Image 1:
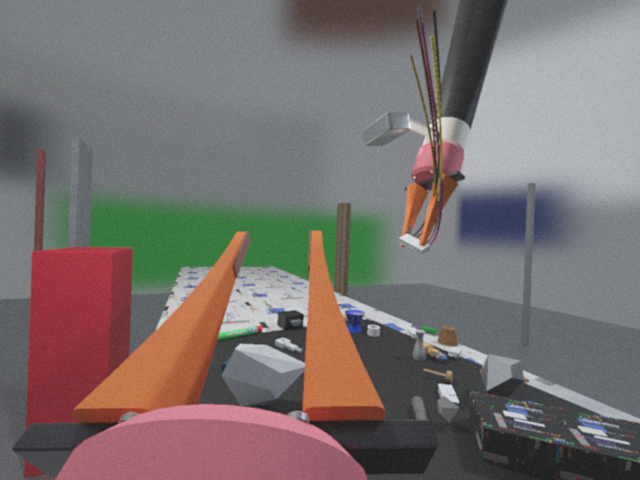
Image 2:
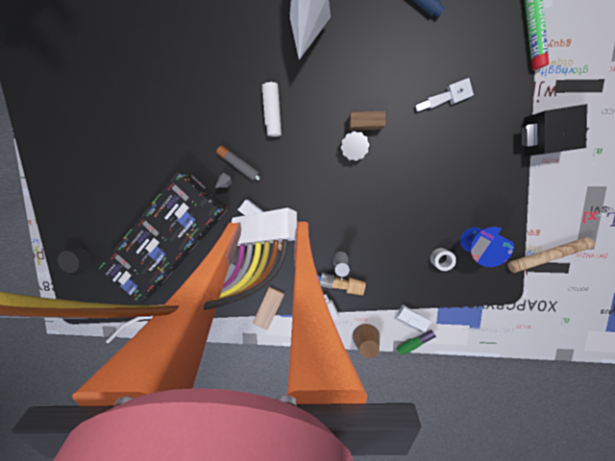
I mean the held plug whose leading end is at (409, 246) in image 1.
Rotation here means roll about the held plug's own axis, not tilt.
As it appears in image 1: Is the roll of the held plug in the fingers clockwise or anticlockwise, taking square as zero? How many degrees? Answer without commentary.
29 deg clockwise

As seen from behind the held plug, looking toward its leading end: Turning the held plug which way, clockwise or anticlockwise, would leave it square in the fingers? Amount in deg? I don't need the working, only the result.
29 deg clockwise
